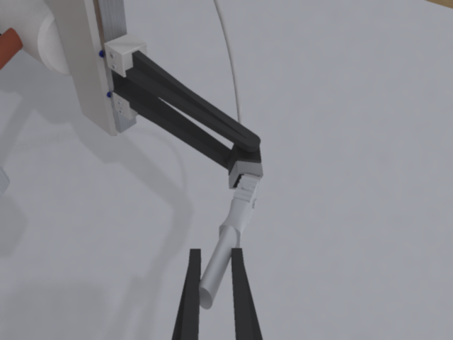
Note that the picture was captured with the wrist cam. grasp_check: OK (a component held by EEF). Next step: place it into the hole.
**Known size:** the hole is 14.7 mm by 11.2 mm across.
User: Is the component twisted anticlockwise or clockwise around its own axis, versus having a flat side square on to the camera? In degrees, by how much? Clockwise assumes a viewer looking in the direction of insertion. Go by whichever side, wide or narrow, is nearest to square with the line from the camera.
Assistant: Anticlockwise, 12 degrees
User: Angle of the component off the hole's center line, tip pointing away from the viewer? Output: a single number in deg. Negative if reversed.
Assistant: 17
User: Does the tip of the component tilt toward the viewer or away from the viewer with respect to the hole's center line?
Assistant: Away
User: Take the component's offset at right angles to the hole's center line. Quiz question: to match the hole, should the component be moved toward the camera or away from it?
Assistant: Away from it
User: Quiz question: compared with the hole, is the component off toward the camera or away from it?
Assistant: Toward it
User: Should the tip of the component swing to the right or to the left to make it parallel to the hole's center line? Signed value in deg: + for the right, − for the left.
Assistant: -20
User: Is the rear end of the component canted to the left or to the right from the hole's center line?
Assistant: Left
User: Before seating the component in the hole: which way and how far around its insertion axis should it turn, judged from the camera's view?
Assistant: clockwise 15°
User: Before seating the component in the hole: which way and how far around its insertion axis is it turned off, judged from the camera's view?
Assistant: counterclockwise 15°
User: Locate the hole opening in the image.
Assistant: (245, 181)
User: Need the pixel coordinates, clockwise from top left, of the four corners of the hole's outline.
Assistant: (239, 174), (258, 176), (250, 189), (233, 187)
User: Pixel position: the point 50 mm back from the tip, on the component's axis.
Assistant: (222, 255)
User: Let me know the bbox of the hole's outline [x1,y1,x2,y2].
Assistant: [233, 174, 258, 189]
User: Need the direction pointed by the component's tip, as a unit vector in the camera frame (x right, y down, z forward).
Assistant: [0.34, -0.62, 0.71]
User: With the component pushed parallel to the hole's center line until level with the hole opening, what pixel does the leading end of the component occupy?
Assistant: (251, 178)
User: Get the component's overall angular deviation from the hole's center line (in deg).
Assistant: 26 degrees
